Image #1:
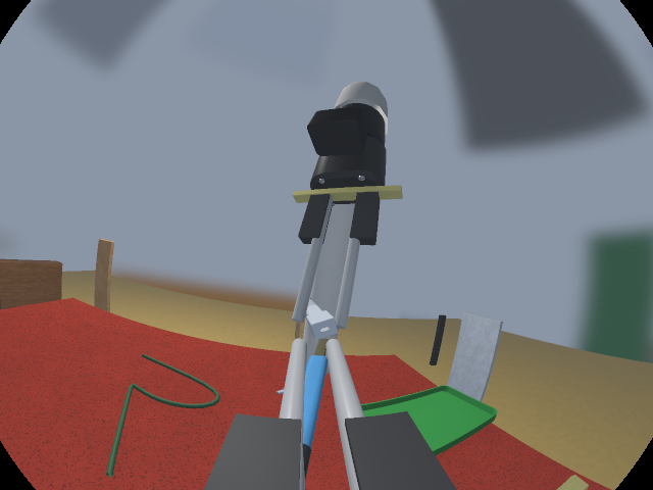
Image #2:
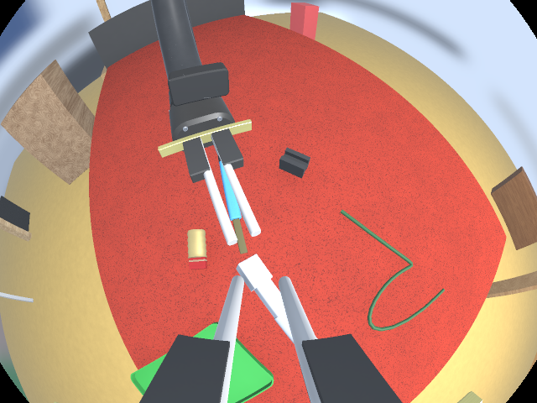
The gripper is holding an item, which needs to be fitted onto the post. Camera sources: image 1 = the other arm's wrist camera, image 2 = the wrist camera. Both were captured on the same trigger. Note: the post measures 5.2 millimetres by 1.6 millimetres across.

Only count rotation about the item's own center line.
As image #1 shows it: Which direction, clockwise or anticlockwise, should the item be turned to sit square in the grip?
Clockwise

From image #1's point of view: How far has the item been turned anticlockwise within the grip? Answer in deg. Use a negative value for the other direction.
16

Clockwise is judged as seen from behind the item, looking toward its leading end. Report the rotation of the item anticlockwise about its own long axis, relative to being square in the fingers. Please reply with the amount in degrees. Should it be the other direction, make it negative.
-16
